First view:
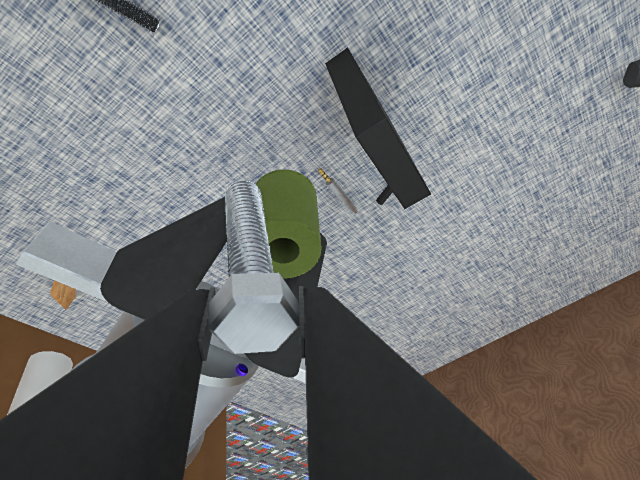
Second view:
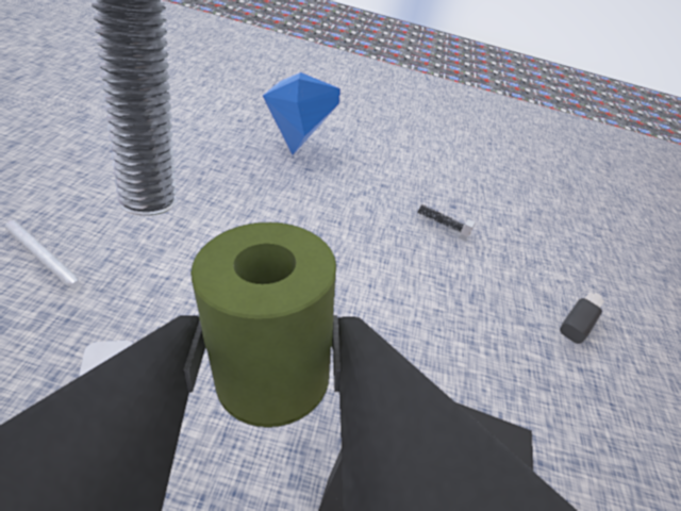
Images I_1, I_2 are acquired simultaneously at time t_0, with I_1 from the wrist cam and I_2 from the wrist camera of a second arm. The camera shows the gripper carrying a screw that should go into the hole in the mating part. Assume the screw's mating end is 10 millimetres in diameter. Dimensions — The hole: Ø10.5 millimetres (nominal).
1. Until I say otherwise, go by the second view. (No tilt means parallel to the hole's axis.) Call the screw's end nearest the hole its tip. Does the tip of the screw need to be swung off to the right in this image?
Yes.
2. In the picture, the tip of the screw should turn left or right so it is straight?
right
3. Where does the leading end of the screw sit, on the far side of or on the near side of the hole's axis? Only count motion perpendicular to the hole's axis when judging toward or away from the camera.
Far side
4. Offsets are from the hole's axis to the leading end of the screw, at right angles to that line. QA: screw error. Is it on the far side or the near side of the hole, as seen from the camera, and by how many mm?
Far side, 17.9 mm
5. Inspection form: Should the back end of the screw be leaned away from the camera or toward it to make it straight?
The back end should be leaned 3° toward the camera.
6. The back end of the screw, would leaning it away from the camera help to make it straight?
No
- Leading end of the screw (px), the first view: [243, 194]
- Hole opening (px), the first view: [283, 250]
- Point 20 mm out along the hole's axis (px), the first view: [282, 295]
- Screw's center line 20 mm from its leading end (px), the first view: [247, 237]
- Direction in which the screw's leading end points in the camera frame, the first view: [-0.19, -0.60, 0.78]
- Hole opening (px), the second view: [265, 262]
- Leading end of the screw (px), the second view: [147, 203]
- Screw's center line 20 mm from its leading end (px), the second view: [137, 91]
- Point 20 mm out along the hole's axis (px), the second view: [257, 156]
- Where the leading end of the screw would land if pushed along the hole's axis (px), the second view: [151, 218]
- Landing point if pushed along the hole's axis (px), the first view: [244, 188]
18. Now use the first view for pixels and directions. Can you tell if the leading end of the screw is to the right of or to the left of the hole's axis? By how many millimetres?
Left, 13.2 mm
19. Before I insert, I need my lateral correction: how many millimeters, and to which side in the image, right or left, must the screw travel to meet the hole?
13.2 mm, right
